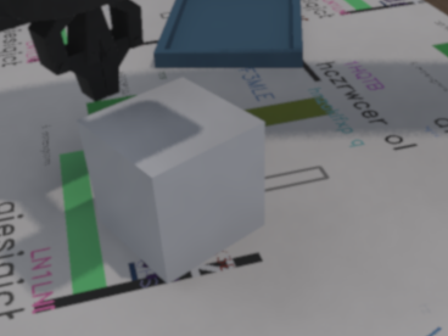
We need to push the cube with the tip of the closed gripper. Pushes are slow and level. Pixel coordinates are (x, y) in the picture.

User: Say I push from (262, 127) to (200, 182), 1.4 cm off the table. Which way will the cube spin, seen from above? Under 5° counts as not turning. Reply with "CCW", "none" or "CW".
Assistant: none
